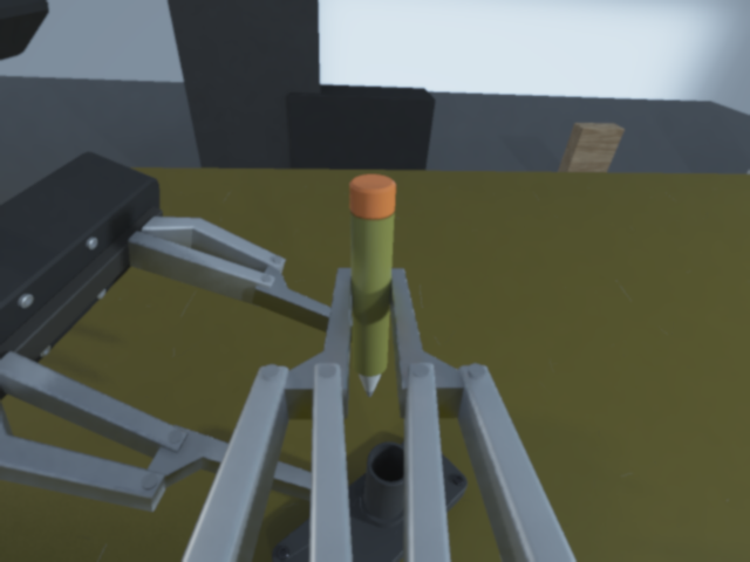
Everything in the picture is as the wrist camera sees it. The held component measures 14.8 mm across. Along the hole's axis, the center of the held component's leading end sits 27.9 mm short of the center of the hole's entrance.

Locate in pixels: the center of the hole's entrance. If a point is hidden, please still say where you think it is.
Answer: (390, 462)
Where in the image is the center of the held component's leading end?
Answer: (369, 395)
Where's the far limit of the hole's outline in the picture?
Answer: (391, 444)
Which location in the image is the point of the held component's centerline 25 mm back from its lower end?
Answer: (370, 356)
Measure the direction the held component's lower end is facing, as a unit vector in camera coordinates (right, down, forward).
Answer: [-0.02, 0.82, 0.57]
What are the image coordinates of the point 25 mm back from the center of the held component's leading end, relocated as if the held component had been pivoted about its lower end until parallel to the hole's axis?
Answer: (372, 359)
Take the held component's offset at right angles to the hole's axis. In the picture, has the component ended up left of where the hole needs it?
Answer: Yes
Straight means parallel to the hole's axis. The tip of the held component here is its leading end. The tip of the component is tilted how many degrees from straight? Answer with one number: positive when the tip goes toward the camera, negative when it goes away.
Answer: +3°
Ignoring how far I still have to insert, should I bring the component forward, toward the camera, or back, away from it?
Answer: I should bring it forward.
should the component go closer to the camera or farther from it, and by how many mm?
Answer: closer to the camera, 15 mm
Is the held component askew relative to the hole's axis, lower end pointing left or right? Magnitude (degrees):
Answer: 3° right
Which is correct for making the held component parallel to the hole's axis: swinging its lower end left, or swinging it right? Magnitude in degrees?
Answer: 3° left
